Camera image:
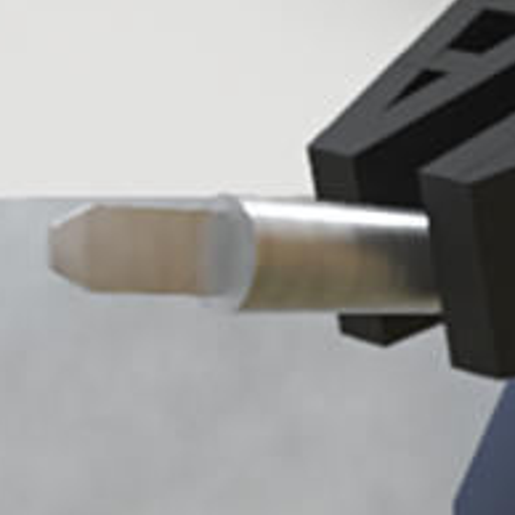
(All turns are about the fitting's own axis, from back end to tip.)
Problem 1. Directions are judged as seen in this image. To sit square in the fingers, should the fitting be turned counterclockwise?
No

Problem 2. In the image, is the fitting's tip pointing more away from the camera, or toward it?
Toward

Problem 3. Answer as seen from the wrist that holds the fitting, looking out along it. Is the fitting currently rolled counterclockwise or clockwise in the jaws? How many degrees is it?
12 degrees clockwise
